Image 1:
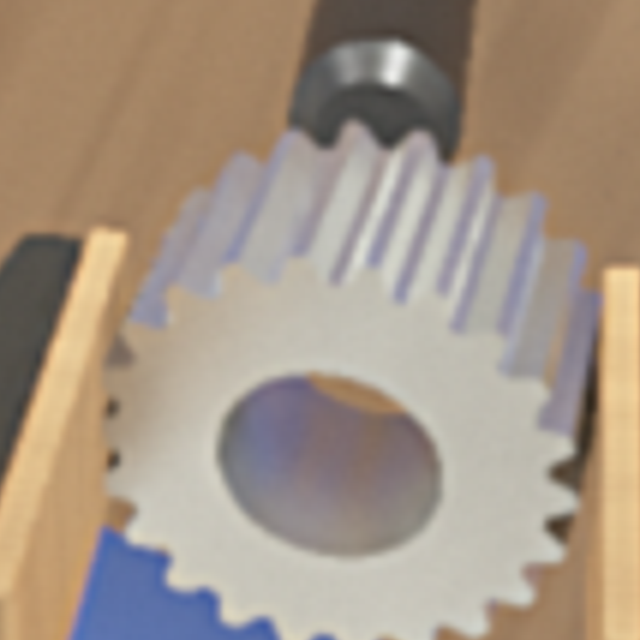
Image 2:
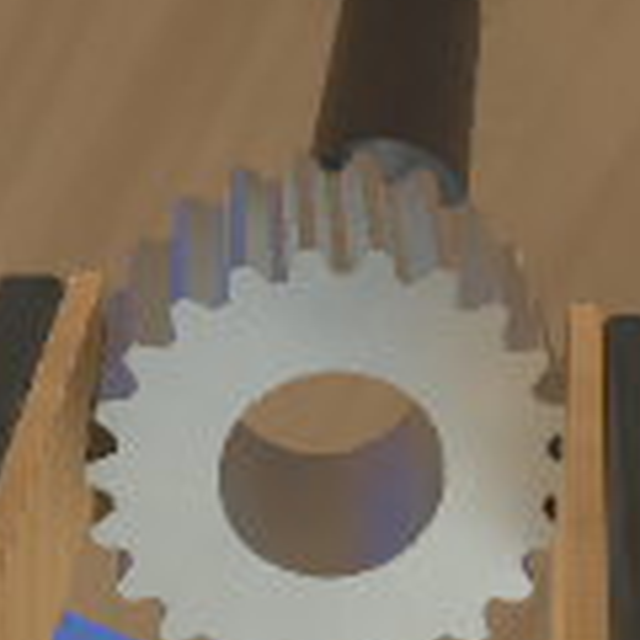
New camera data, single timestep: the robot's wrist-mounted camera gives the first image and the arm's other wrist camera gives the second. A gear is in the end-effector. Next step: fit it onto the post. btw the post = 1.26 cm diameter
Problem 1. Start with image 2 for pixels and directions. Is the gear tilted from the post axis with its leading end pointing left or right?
left
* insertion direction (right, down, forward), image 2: [0.03, -0.31, 0.95]

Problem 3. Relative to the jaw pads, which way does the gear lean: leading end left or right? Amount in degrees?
left, 7°

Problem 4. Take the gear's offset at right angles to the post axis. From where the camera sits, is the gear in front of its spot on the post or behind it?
in front
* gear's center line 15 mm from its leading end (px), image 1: [330, 464]
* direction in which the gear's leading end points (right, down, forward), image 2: [-0.09, -0.25, 0.96]
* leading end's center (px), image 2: [322, 358]
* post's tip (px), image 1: [372, 134]
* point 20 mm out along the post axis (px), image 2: [360, 368]
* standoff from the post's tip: 22.7 mm
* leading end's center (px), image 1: [380, 325]

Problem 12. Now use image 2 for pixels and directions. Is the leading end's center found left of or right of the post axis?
left
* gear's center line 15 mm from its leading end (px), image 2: [332, 472]

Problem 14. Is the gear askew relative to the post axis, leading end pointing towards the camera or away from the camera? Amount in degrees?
away, 5°

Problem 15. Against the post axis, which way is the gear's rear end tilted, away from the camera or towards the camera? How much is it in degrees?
towards, 5°
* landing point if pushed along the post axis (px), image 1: [404, 164]
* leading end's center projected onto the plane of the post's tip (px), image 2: [349, 200]
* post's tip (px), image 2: [380, 228]
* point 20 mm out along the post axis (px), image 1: [348, 272]

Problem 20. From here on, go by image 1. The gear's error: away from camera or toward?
Away from the camera.

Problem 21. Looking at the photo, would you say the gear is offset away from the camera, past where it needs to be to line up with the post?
Yes

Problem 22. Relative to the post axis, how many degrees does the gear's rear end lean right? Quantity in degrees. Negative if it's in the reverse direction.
-7

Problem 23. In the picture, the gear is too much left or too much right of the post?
Too much right

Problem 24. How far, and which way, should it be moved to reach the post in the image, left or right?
2.6 mm left
